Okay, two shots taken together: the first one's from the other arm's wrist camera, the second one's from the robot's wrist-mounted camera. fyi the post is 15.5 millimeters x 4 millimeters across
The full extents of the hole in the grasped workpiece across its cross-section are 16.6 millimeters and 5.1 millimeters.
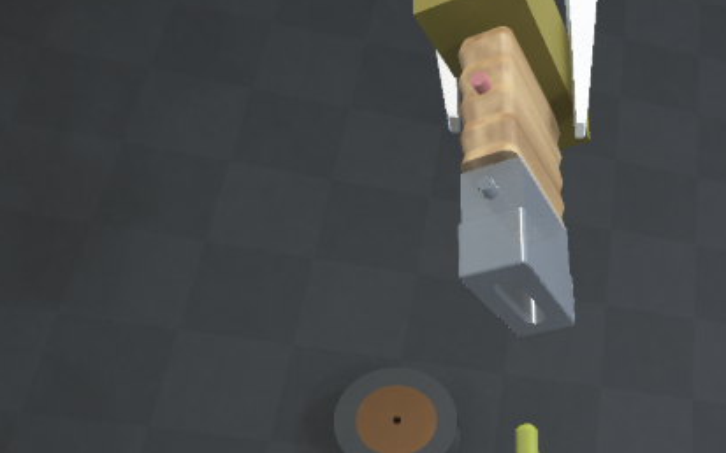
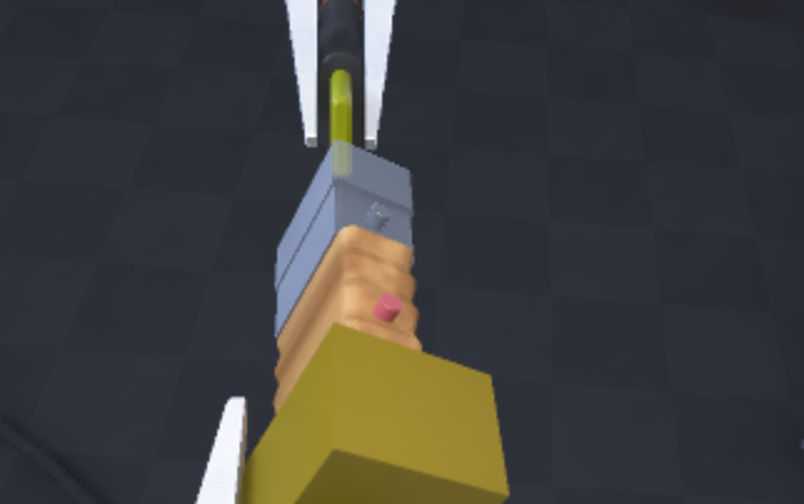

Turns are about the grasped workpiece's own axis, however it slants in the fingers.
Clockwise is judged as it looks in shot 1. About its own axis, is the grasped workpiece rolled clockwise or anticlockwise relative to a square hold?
Anticlockwise
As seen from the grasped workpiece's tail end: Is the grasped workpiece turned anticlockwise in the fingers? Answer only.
No
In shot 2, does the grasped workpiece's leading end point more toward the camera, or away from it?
Away
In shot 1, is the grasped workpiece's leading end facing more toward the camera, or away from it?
Toward
